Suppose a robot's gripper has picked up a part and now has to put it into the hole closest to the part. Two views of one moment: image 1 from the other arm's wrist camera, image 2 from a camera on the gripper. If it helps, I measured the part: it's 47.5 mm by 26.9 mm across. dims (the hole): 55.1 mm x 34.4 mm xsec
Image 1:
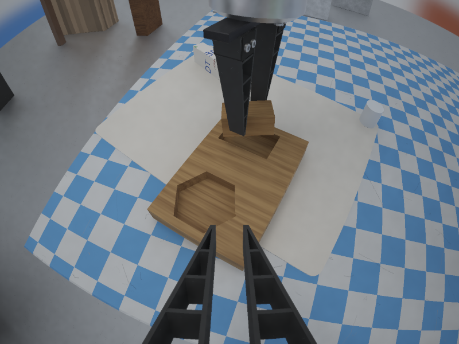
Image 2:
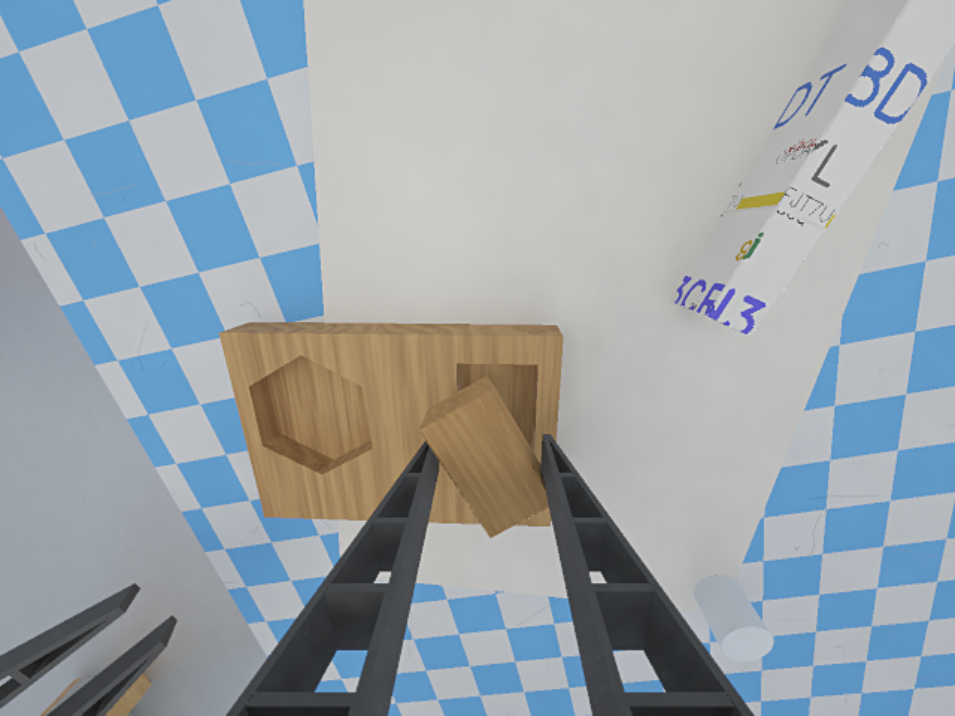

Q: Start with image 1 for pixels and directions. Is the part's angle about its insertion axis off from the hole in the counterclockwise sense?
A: Yes.
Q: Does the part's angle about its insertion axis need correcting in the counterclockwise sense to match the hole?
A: No.
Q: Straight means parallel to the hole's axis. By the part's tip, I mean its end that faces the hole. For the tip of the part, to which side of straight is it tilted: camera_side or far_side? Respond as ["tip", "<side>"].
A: ["tip", "camera_side"]
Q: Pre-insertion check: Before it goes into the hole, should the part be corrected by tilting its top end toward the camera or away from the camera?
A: Its top end should be tilted 7° toward the camera.
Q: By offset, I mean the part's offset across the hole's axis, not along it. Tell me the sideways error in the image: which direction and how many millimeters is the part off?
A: Left, 2 mm
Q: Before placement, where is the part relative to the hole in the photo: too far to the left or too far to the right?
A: It's too far to the left.
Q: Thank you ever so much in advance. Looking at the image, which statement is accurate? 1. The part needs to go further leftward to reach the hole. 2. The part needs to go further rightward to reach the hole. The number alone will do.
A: 2
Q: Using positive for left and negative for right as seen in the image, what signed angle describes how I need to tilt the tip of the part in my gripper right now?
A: 5°
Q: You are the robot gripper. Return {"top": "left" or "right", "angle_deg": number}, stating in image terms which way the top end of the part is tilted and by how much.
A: {"top": "left", "angle_deg": 5}
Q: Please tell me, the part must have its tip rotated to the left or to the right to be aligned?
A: To the left.
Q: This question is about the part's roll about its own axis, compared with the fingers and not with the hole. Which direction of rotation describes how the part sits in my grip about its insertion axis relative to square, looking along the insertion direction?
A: Counterclockwise
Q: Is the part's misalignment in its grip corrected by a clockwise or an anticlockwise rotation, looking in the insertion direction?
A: Clockwise
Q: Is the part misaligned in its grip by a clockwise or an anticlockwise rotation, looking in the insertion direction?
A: Anticlockwise
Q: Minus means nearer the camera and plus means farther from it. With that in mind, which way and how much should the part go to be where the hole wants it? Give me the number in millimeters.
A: +2 mm
